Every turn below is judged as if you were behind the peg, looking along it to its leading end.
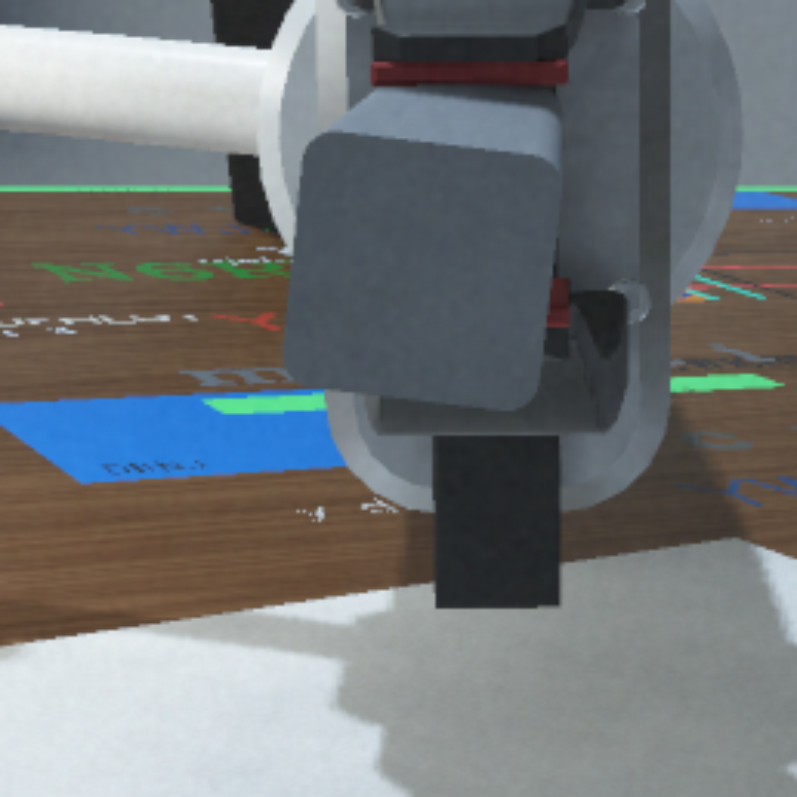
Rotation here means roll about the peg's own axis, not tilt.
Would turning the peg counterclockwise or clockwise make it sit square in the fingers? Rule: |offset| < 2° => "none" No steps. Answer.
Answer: Clockwise
